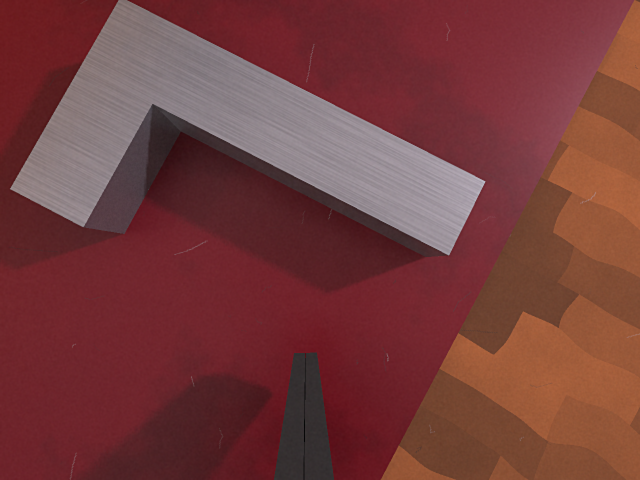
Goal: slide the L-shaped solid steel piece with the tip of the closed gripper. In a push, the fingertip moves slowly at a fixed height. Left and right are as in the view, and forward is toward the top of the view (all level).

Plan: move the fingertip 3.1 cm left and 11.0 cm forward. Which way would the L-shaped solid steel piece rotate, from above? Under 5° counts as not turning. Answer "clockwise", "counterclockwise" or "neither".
counterclockwise
